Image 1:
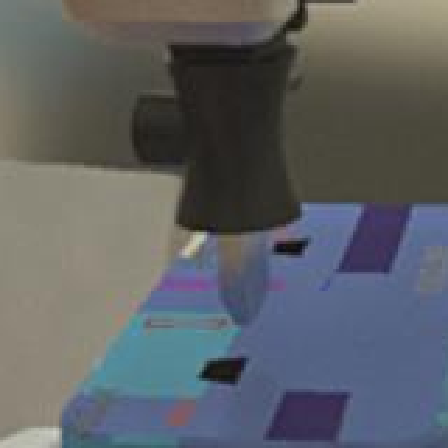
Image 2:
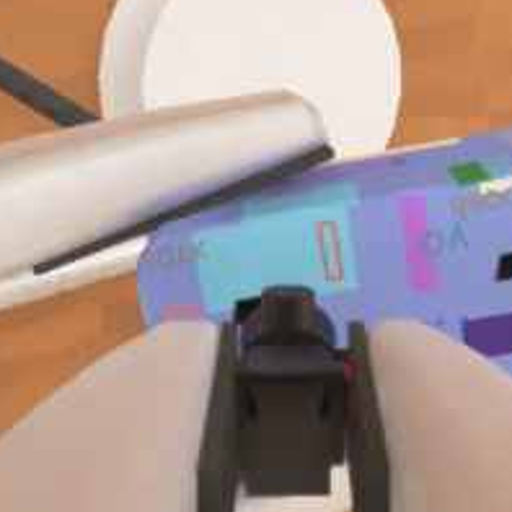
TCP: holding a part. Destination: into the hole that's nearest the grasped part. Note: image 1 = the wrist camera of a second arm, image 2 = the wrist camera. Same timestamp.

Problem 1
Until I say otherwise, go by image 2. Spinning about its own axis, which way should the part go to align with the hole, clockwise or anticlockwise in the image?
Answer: It should go anticlockwise.
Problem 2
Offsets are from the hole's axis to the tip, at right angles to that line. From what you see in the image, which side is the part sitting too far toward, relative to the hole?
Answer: The right
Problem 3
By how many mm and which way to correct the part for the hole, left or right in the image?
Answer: 4.4 mm left
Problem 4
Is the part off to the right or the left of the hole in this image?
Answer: The right
